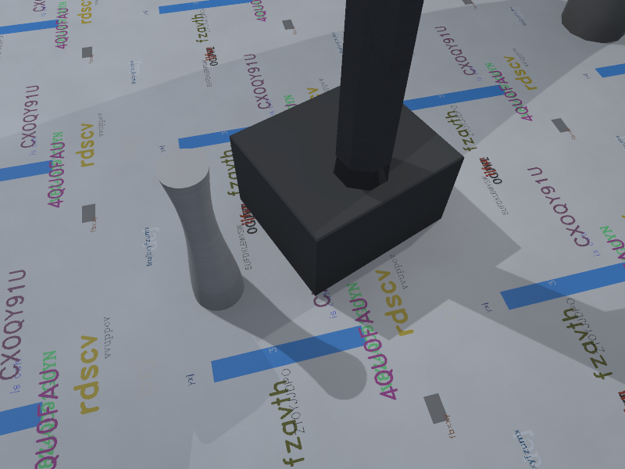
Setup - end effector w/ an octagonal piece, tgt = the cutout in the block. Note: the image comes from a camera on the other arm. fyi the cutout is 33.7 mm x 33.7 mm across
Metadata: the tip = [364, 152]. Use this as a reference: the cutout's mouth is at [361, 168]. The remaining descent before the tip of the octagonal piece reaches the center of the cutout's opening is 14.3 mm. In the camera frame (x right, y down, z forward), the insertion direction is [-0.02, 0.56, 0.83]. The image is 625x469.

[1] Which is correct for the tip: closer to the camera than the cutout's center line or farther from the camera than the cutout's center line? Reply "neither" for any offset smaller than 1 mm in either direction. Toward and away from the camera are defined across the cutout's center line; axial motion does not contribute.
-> neither
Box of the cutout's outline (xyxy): [333, 147, 389, 190]
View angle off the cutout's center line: 42 deg
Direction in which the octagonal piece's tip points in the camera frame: [-0.02, 0.56, 0.83]
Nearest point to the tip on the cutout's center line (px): [364, 152]
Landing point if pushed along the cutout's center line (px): [362, 168]
